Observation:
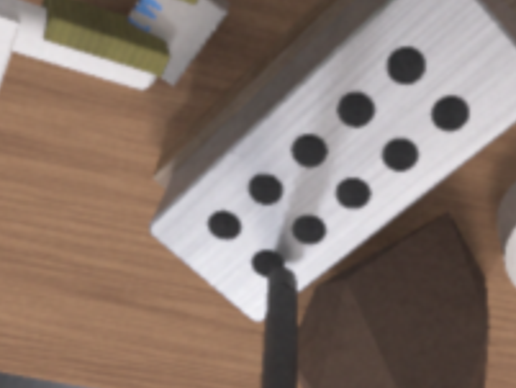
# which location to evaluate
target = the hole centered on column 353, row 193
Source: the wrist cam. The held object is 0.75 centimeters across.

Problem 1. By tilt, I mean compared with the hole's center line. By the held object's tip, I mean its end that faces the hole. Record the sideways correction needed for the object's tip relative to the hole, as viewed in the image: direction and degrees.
Right, 5°

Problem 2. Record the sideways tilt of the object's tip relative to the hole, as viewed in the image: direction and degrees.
Left, 5°

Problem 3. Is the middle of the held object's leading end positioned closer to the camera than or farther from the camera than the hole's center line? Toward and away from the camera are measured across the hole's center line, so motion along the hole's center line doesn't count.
Farther

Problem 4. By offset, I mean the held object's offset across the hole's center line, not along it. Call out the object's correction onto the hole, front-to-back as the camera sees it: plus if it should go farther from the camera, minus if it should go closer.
-24.5 mm

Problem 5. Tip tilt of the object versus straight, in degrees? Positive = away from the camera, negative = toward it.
+10°

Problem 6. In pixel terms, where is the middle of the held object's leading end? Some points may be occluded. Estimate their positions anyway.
(282, 278)

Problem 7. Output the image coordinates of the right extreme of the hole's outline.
(371, 196)

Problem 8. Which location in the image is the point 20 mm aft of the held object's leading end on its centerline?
(281, 314)

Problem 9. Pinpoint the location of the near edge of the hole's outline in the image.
(356, 177)

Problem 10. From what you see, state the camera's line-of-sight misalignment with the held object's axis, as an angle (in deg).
24

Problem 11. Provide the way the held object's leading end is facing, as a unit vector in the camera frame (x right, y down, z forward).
[-0.02, -0.46, 0.89]

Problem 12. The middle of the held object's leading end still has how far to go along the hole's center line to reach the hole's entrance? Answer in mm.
4.3 mm

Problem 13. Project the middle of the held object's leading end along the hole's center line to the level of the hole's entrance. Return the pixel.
(284, 269)
